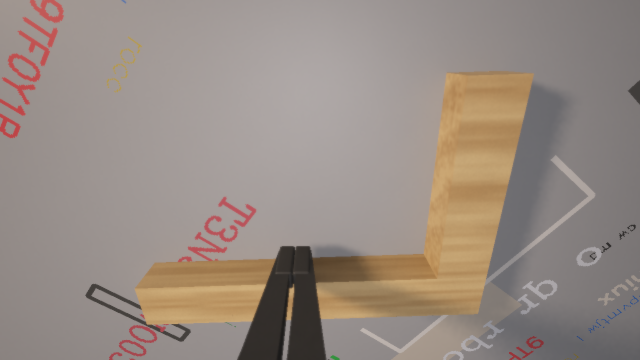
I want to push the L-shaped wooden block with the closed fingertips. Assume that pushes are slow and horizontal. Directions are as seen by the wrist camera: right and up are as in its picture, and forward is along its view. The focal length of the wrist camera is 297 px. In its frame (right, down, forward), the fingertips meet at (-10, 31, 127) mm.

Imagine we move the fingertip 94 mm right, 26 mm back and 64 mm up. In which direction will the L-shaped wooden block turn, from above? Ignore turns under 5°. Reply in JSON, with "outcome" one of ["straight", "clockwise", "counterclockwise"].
{"outcome": "clockwise"}

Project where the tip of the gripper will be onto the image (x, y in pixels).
(564, 85)

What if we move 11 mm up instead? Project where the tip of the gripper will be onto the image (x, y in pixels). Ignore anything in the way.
(295, 228)

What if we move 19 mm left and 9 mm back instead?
(245, 258)

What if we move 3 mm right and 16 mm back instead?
(300, 262)

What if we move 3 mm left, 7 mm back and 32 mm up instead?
(285, 177)
